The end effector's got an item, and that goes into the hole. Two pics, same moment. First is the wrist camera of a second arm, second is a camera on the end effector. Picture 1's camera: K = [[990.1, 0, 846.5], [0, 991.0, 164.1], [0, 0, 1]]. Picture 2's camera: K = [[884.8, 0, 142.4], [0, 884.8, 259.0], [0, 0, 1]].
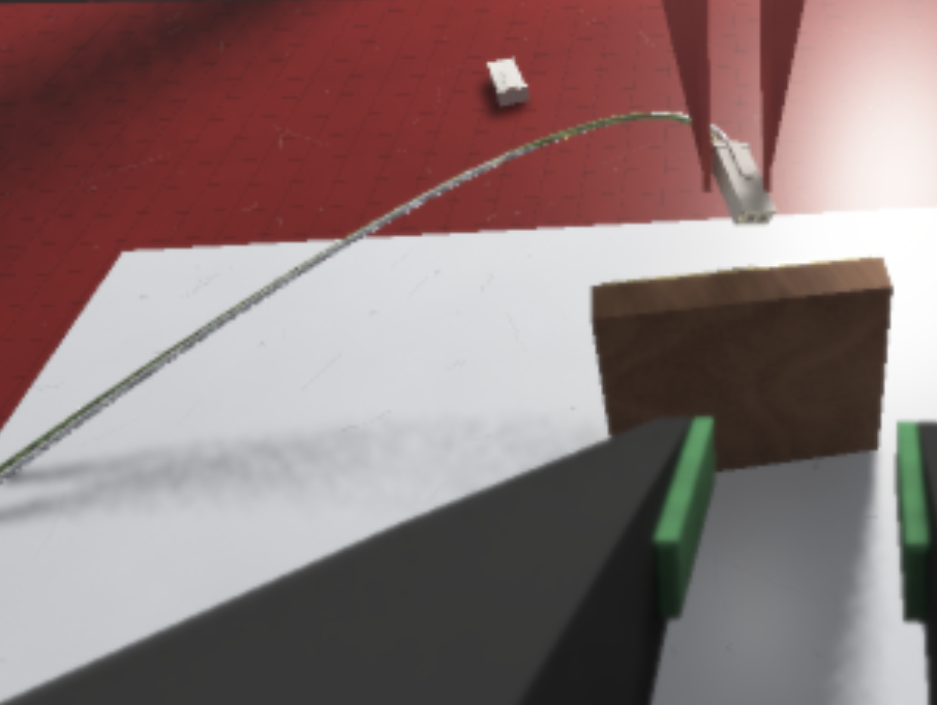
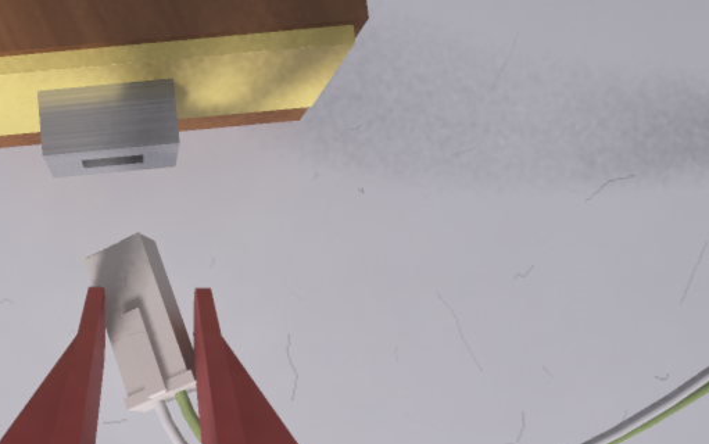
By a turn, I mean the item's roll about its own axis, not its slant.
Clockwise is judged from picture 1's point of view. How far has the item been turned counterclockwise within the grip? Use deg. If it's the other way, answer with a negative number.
-26.1
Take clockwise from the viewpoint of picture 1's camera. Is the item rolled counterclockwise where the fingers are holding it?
No
